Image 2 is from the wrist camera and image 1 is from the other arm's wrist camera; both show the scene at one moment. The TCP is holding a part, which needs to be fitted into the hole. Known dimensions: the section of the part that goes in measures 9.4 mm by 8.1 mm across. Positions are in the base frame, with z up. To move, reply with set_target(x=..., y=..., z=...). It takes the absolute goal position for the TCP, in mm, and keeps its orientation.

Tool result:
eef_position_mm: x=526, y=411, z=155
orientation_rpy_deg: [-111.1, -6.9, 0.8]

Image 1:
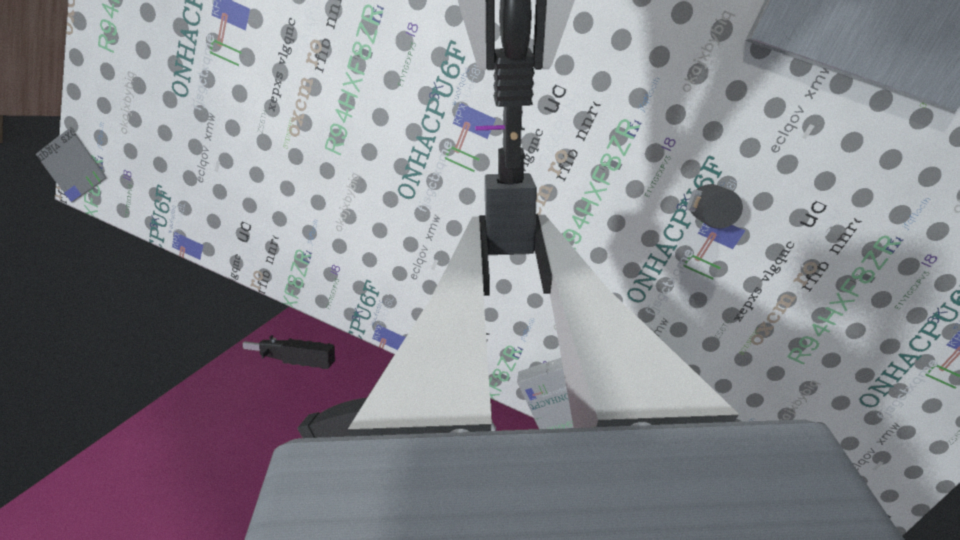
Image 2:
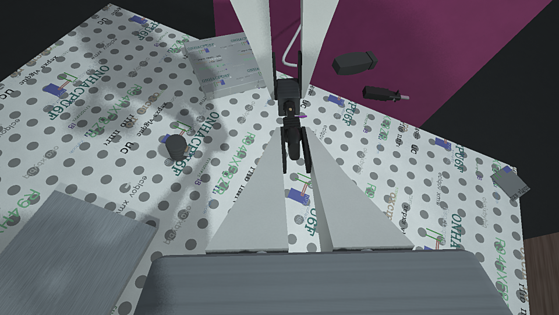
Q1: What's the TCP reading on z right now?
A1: 155
